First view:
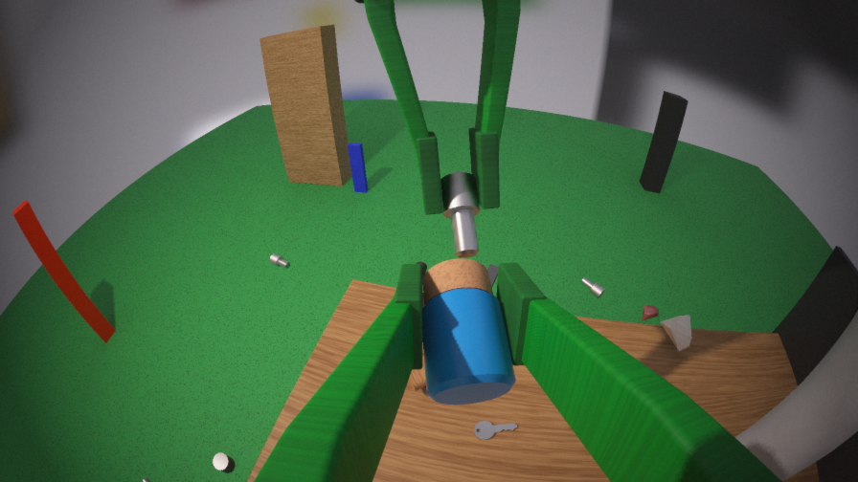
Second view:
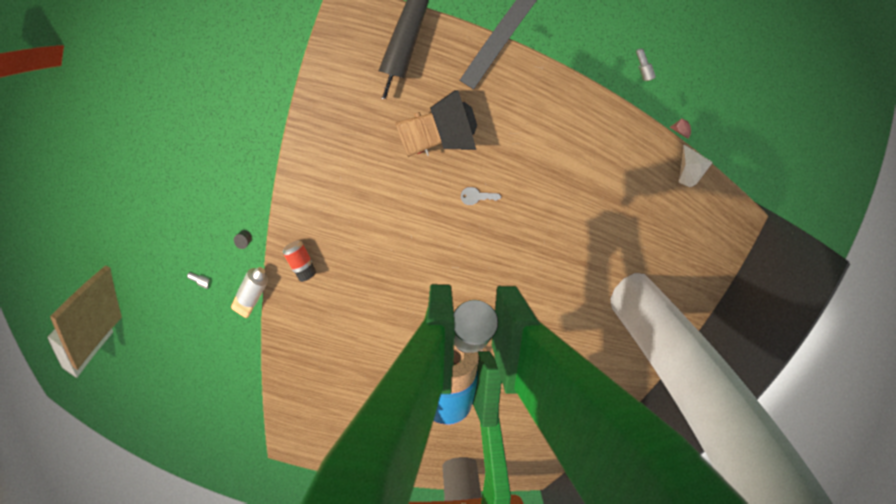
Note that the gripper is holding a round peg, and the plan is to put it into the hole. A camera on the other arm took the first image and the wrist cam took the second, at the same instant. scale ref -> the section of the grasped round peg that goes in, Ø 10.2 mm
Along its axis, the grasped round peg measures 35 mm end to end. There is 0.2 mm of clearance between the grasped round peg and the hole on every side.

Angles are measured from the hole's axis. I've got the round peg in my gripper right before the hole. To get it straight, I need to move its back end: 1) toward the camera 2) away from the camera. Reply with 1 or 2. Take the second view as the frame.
2

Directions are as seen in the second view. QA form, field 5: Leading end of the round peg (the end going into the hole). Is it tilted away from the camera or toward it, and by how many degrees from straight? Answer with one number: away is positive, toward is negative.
27°

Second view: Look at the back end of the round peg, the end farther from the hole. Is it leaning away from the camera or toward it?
Toward it

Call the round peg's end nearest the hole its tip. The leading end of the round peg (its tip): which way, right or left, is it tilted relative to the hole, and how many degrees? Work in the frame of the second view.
Left, 3°

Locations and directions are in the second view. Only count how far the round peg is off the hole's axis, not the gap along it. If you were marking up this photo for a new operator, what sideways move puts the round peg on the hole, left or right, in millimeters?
Left, 6.3 mm
